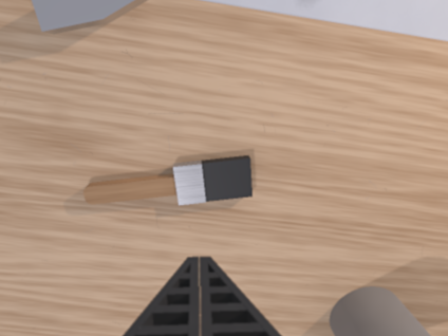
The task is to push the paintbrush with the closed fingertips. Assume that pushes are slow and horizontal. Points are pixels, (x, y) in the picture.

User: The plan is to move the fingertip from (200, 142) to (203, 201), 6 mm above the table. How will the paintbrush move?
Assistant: It slides, and turns clockwise by about 30° (seen from above).
